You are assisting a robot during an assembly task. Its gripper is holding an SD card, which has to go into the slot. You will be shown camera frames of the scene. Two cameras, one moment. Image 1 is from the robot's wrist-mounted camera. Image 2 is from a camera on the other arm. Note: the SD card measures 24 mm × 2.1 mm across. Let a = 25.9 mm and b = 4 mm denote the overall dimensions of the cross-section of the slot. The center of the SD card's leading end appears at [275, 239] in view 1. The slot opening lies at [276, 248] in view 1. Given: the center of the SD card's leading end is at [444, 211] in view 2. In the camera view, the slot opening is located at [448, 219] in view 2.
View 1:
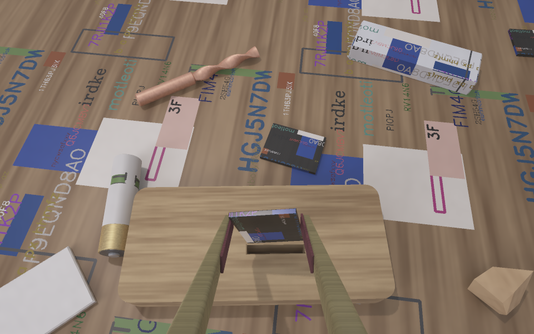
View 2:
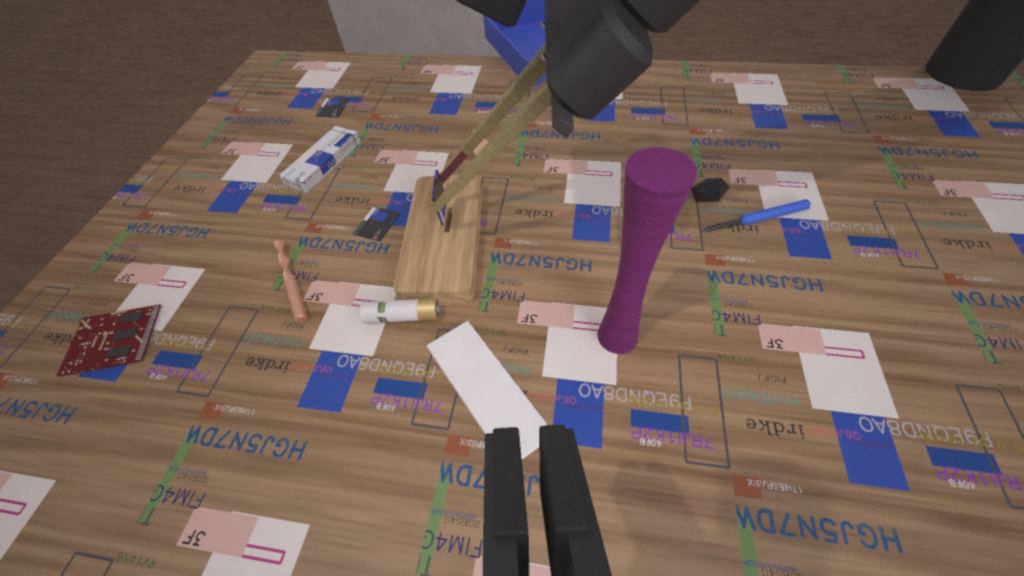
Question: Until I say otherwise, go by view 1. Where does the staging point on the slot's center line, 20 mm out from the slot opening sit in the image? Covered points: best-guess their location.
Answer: [277, 235]

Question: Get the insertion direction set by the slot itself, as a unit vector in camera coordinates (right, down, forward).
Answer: [0.00, 0.47, 0.88]

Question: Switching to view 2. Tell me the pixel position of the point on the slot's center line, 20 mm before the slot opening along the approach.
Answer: [443, 199]

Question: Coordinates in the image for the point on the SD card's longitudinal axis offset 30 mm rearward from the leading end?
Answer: [435, 185]

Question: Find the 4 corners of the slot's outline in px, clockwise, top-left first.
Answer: [447, 207], [452, 207], [449, 231], [443, 231]

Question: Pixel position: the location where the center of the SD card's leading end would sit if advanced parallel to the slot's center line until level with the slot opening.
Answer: [446, 219]

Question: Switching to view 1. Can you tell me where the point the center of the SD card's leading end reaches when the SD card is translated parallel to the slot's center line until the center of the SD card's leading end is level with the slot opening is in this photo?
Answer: [274, 244]

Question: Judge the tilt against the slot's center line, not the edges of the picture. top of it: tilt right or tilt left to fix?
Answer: right

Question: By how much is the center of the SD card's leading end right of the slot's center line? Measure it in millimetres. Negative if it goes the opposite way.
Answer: -0.6

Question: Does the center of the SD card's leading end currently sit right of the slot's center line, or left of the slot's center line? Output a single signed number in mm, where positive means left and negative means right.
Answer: 0.6

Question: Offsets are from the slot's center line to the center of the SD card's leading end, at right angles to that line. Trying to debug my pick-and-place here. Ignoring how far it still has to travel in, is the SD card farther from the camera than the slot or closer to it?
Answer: Farther

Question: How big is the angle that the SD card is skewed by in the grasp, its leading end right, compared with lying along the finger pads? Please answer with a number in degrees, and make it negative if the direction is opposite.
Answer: 10

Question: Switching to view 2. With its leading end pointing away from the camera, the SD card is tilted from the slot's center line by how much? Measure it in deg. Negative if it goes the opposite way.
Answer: 9

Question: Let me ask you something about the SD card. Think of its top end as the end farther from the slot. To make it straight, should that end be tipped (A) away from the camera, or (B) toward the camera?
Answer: A
